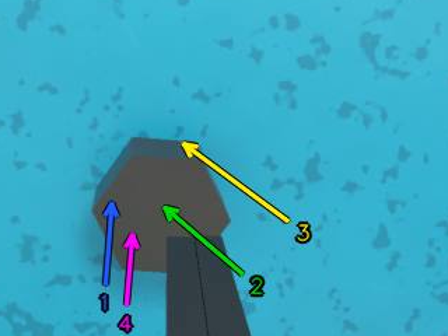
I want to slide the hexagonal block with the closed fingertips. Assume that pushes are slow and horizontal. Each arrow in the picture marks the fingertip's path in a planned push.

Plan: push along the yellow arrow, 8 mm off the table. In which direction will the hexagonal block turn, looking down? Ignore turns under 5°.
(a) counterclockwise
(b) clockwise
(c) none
a
